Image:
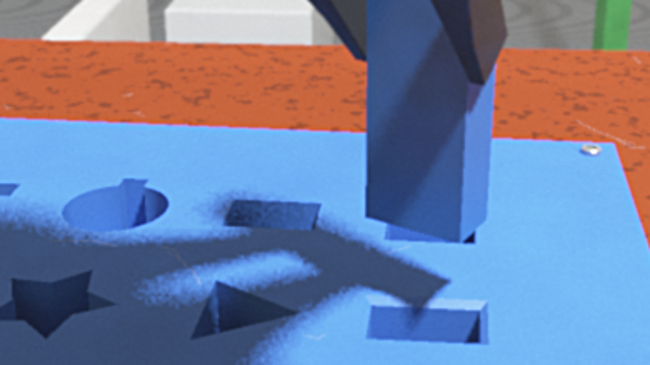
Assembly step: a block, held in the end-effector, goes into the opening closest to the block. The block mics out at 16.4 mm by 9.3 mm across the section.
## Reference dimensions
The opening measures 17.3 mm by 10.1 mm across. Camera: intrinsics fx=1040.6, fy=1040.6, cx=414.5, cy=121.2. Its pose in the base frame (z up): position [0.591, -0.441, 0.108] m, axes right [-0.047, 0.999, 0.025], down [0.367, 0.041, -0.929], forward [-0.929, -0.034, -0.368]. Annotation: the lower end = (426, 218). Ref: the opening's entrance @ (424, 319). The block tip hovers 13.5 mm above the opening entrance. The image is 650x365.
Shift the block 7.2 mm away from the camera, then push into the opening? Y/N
No. That move goes the wrong way. Twist the block 26° counterclockwise, as seen from its tail end. Move the block 7.2 mm toward the camera. Then guide it straight in.
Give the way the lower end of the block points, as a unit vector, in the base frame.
[0.00, 0.00, -1.00]
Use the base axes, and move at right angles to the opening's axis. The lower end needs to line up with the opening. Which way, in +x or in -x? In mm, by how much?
+x, 7.2 mm
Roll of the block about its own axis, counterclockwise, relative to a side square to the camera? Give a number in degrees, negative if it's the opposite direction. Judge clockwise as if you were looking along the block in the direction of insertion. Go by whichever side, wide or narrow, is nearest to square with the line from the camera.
-27
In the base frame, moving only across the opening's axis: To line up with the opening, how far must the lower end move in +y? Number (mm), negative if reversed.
+0.4
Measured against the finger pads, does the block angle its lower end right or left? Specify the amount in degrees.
0°
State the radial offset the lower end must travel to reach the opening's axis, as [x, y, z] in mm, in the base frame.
[7.2, 0.4, 0.0]
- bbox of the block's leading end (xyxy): [365, 195, 486, 244]
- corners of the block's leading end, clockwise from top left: (365, 217), (394, 195), (486, 219), (460, 244)
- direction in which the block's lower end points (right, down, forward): [-0.03, 0.93, 0.37]
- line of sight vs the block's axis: 63°
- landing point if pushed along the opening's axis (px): (423, 294)
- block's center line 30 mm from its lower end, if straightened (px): (432, 32)
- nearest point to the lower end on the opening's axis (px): (427, 240)
